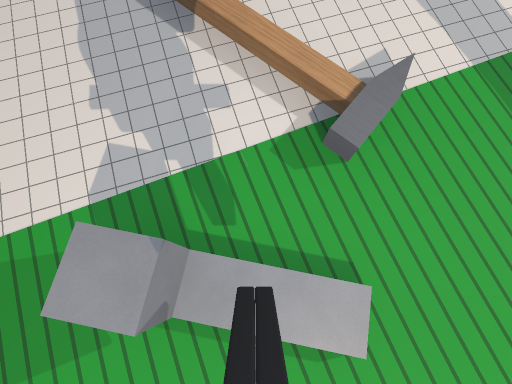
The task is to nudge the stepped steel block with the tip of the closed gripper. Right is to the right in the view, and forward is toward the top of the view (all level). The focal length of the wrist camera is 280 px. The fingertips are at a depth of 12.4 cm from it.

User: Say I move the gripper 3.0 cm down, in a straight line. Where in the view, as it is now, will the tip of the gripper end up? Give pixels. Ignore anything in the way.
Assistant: (254, 299)

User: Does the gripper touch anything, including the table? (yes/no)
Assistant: no

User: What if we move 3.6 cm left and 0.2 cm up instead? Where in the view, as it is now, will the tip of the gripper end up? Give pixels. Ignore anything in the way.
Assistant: (172, 305)

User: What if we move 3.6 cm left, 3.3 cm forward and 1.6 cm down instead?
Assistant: (187, 234)

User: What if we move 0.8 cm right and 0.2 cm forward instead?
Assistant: (272, 299)

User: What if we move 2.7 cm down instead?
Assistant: (254, 299)

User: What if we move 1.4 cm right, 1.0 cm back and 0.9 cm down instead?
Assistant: (284, 326)

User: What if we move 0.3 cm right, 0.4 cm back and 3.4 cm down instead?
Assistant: (259, 306)
